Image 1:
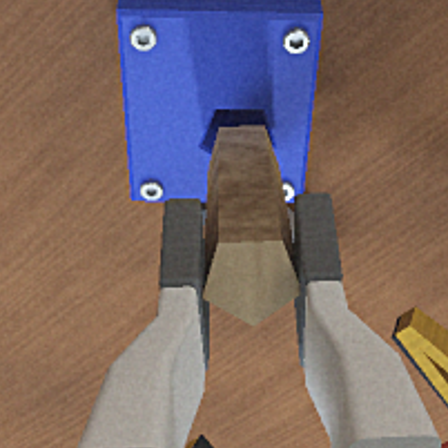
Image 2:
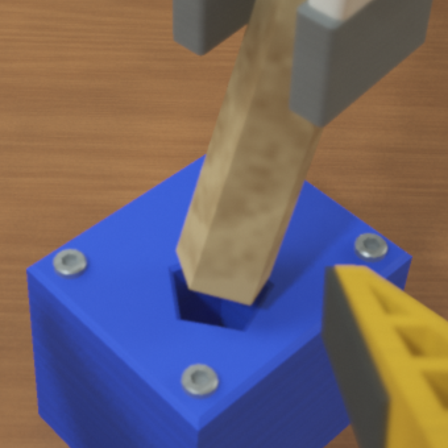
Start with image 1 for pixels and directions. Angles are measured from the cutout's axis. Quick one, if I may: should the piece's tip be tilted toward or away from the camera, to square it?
Toward
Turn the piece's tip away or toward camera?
toward
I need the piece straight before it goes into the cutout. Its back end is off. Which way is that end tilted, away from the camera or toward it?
Toward the camera.
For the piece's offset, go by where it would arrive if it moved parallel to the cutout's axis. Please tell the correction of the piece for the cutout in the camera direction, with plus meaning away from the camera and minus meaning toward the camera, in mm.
-1 mm
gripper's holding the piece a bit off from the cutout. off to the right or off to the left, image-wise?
to the right
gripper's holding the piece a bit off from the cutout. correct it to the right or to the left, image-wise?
to the left
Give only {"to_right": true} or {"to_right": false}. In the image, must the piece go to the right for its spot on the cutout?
{"to_right": false}
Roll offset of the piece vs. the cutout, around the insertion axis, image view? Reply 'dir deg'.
ccw 4
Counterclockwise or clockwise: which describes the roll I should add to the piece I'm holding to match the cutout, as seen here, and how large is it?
Clockwise, 4°.
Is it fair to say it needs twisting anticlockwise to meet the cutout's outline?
No
